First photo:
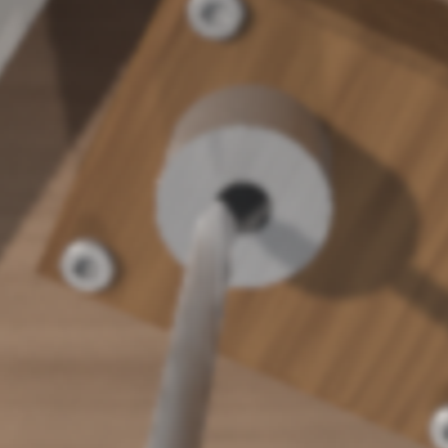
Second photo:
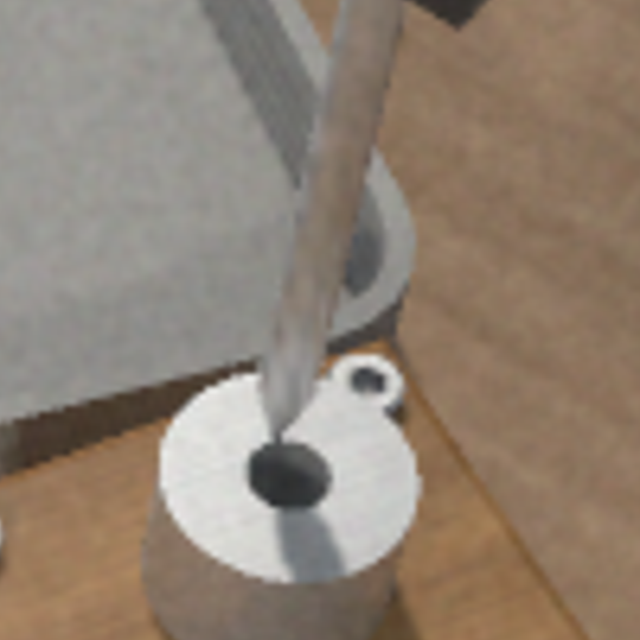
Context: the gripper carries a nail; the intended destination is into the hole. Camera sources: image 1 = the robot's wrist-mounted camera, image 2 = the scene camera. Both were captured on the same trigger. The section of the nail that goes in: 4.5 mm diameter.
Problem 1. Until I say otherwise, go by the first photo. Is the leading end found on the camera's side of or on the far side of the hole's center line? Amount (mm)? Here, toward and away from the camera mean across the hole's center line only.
0.8 mm to the camera's side

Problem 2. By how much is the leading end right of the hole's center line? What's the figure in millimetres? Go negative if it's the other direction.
-2.5

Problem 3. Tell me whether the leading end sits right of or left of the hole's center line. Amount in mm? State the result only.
2.5 mm left

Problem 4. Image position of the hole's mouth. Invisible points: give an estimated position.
(243, 208)

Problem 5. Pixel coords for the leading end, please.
(221, 203)

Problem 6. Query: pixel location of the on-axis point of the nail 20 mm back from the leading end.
(205, 285)

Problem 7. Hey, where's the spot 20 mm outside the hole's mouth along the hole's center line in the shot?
(231, 289)

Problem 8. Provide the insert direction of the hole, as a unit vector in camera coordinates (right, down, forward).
[-0.01, -0.29, 0.96]

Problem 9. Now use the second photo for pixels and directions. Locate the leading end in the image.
(274, 438)

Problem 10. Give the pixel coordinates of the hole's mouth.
(288, 475)

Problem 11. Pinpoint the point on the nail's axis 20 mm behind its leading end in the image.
(309, 284)

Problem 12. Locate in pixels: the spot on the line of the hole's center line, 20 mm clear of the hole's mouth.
(325, 323)

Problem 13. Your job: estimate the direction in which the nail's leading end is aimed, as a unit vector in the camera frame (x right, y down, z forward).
[0.01, 0.57, 0.82]

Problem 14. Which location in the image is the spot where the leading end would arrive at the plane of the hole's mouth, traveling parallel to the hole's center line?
(272, 449)

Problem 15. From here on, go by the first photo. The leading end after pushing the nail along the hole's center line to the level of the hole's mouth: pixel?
(222, 198)
